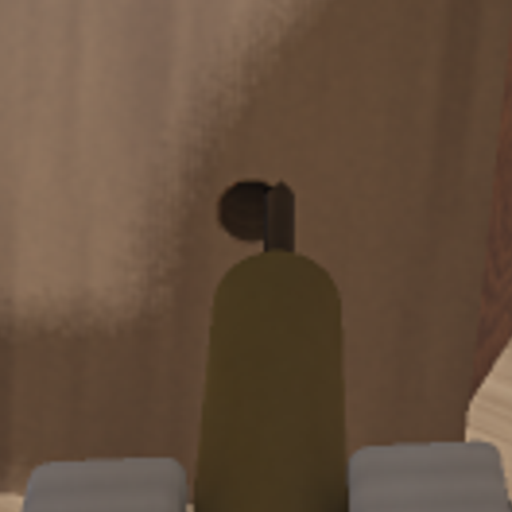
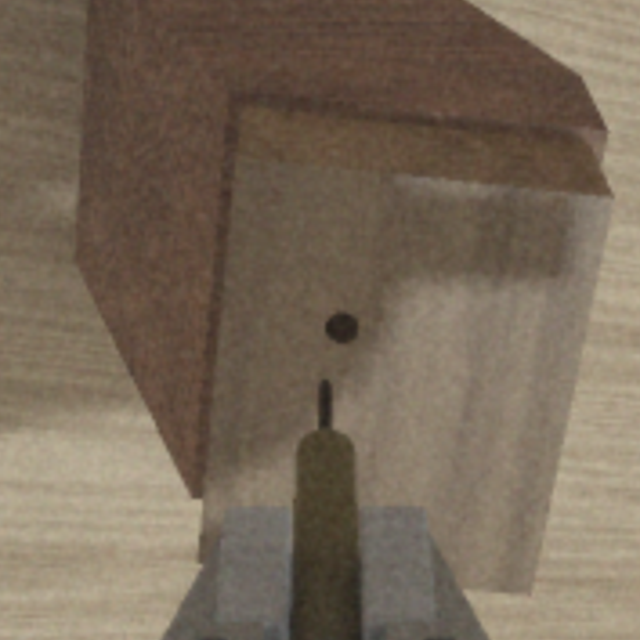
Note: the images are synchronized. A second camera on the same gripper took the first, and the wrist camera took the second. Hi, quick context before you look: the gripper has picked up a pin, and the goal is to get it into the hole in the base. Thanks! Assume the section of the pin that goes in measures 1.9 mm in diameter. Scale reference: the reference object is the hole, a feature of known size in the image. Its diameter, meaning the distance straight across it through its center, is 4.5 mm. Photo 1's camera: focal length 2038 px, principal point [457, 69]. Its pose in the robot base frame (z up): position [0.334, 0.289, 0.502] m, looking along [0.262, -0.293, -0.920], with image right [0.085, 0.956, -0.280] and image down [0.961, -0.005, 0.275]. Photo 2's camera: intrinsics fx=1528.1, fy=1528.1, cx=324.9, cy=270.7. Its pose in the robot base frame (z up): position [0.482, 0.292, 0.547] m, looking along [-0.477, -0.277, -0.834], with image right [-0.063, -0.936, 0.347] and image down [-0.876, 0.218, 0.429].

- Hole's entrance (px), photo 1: [251, 212]
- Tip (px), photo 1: [281, 182]
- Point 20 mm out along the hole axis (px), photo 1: [243, 345]
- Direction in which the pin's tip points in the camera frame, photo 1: [-0.07, -0.32, 0.94]
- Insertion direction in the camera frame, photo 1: [-0.07, -0.32, 0.94]
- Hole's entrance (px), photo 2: [342, 328]
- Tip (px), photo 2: [325, 377]
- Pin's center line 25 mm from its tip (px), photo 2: [325, 482]
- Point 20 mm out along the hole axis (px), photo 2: [343, 404]
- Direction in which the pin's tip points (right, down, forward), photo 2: [0.00, -0.42, 0.91]
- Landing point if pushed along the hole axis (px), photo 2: [325, 357]
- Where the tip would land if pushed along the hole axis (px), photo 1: [282, 151]
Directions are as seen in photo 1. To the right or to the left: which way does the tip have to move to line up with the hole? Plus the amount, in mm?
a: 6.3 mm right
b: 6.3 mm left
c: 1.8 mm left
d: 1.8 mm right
c
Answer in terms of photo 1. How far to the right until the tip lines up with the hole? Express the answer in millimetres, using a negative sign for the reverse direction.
-1.8
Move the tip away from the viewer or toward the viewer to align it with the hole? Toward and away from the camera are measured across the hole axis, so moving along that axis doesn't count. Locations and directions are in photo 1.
Away
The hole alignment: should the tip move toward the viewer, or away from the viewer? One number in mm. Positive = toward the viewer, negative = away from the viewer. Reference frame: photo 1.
-4.5
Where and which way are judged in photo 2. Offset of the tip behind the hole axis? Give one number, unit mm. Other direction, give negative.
4.3
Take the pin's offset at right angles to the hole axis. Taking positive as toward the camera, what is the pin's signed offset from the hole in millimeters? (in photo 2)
-4.3 mm
